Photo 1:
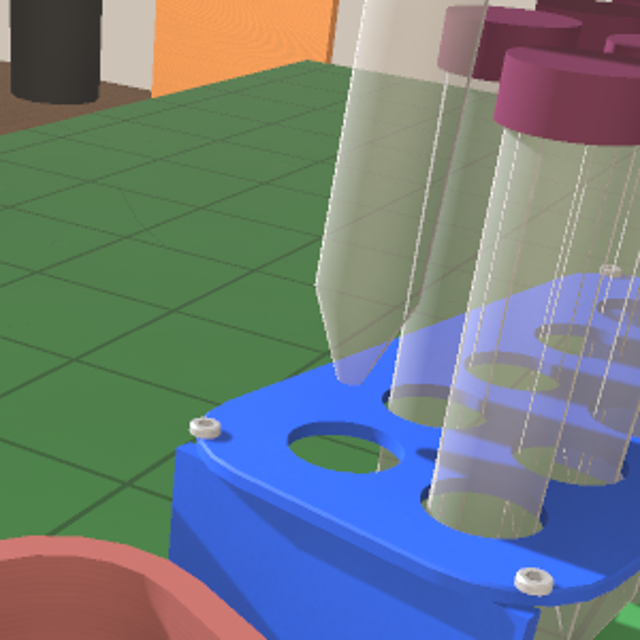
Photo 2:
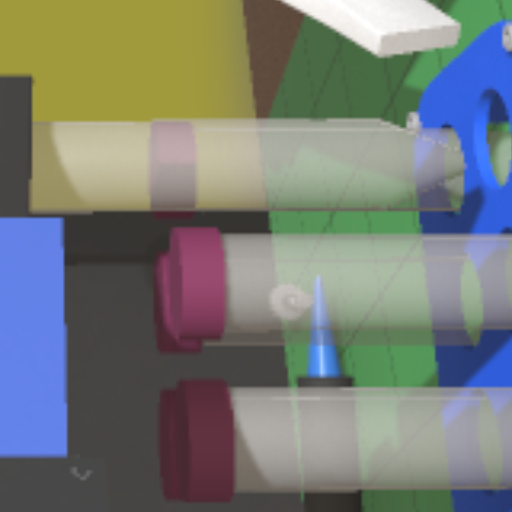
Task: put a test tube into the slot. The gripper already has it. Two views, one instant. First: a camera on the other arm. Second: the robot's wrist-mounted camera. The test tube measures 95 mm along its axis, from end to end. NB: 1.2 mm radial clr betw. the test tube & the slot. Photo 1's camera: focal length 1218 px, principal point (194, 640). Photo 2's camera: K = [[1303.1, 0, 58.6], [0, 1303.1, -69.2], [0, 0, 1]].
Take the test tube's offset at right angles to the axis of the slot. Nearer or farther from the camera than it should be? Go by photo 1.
farther
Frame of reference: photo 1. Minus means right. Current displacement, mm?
0.8 mm
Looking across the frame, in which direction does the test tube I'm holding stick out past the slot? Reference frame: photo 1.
To the left.
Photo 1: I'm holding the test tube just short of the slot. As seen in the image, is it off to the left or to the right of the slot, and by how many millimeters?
To the left, 0.8 mm
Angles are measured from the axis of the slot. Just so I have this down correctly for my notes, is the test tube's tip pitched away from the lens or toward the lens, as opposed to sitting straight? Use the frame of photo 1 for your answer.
Away
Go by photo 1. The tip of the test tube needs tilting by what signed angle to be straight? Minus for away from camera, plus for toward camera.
+2°
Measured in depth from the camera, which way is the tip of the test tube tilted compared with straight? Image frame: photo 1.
Away from the camera
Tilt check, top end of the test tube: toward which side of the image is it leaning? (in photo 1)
Right
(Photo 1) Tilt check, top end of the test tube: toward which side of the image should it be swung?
Left
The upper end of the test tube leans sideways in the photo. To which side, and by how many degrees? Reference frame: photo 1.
Right, 3°
